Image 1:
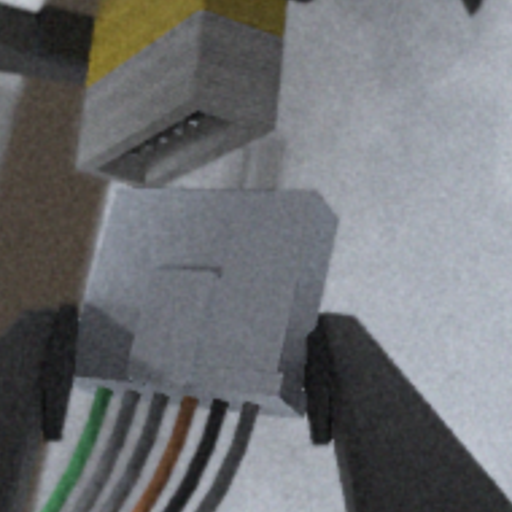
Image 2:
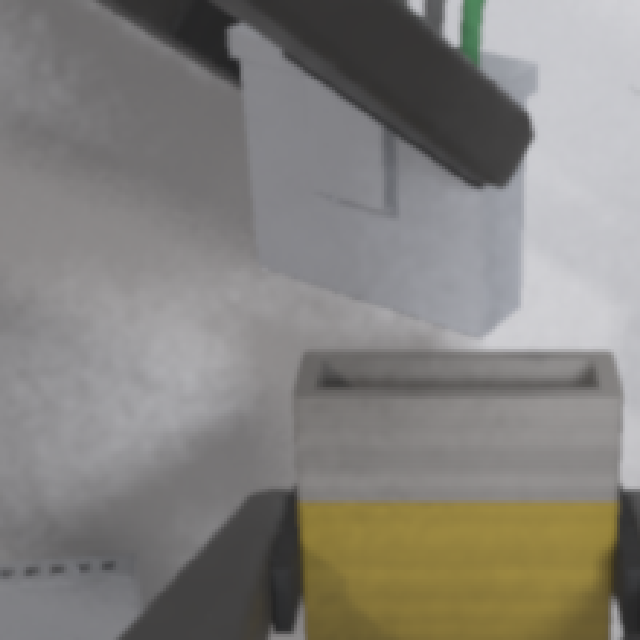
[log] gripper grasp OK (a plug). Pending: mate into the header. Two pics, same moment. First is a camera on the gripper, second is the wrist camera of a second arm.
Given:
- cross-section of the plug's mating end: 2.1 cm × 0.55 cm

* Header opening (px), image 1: (169, 150)
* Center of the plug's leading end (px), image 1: (226, 200)
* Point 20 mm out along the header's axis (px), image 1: (145, 352)
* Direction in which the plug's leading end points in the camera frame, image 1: [0.23, -0.92, 0.33]
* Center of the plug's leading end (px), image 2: (386, 289)
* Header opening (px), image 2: (457, 373)
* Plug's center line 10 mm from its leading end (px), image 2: (382, 169)
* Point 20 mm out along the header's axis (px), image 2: (457, 114)
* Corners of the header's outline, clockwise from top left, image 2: (322, 358), (593, 358), (600, 388), (315, 388)
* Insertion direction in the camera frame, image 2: [0.00, 0.91, 0.42]
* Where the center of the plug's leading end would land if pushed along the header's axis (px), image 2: (387, 354)
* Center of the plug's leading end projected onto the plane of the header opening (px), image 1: (232, 145)
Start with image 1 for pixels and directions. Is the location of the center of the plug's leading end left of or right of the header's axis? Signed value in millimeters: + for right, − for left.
6
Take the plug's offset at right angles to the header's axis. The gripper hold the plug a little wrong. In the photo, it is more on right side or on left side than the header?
Right side
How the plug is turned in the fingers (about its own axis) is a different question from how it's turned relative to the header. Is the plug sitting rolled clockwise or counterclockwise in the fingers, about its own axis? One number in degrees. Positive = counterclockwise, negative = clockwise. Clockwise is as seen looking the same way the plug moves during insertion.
27.1
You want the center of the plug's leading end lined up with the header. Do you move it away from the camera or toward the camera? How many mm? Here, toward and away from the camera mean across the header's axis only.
3 mm away
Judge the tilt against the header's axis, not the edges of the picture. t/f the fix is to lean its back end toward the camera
false
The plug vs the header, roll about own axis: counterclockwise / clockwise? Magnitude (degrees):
32.9 deg clockwise
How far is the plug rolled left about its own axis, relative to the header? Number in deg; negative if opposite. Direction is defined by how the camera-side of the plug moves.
-32.9
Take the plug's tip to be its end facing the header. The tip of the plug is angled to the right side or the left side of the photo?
It is angled to the right side.
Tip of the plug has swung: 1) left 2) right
2
